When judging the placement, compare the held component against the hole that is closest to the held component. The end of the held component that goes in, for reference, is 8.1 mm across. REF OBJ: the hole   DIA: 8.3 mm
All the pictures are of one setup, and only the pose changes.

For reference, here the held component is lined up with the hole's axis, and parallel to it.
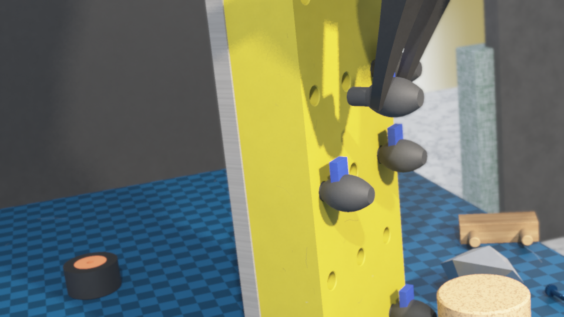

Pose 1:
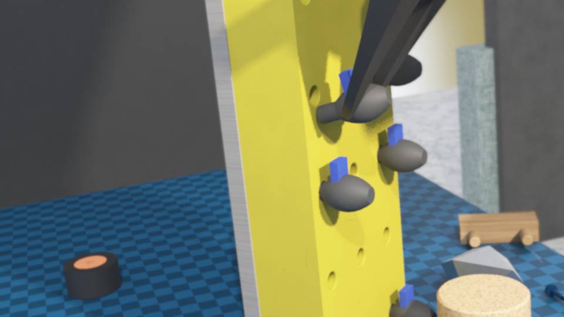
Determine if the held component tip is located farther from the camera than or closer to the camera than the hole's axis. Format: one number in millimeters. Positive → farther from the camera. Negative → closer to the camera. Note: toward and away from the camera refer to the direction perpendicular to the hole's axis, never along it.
2.1

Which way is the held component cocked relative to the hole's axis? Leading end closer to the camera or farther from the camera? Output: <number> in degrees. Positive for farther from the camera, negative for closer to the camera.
-12
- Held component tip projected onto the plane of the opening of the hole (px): [316, 115]
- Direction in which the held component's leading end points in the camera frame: [-0.90, 0.24, 0.35]
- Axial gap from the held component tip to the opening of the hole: 1.4 mm

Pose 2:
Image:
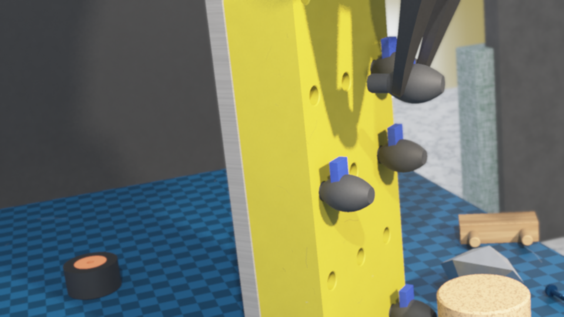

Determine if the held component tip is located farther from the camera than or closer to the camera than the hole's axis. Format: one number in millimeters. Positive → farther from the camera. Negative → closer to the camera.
7.7

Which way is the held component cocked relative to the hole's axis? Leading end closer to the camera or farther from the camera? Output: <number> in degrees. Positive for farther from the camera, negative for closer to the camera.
-8
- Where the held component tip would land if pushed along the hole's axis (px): [324, 82]
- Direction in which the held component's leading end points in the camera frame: [-0.91, -0.05, 0.41]
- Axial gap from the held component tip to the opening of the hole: 21.7 mm

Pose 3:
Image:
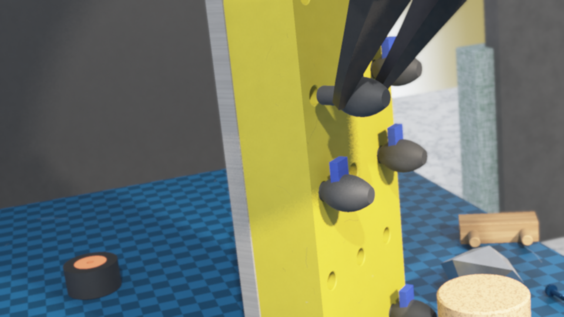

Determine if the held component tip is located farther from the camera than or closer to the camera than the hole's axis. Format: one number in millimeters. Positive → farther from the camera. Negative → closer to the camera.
-4.8

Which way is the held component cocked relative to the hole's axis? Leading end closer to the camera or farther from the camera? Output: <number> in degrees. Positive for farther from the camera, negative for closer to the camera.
5
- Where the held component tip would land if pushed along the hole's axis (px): [309, 94]
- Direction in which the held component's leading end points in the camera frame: [-0.80, -0.08, 0.60]
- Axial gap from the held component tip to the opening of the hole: 5.8 mm
